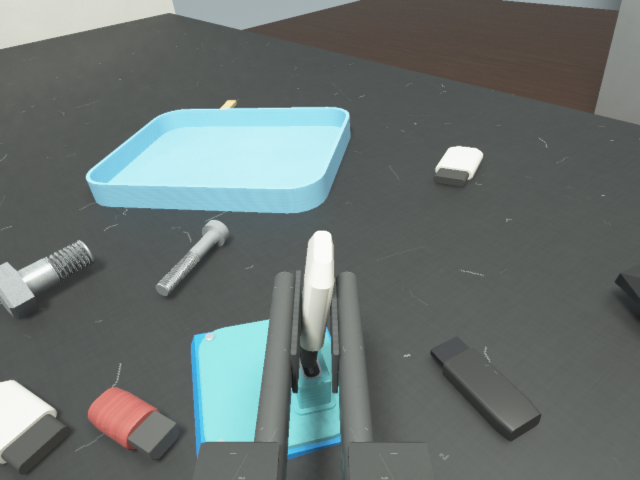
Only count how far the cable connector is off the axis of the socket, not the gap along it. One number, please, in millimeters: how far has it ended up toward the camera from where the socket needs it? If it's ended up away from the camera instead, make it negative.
+3.8 mm
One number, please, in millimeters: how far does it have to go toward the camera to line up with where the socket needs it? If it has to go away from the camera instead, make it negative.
-3.8 mm
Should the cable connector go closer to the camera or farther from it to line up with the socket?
Farther
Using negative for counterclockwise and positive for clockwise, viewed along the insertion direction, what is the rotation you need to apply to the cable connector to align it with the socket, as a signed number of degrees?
-15°
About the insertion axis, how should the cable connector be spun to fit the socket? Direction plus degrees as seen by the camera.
CCW 15°
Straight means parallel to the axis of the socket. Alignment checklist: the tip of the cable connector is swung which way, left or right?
left
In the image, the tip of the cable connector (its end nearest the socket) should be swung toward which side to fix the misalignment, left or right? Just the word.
right
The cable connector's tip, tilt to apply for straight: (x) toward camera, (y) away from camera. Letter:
x
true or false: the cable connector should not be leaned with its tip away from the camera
true
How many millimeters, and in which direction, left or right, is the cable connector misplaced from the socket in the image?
0.8 mm, right
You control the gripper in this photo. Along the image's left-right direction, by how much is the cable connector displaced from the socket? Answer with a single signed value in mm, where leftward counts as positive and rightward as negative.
-0.8 mm
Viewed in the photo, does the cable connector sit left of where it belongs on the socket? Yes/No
No
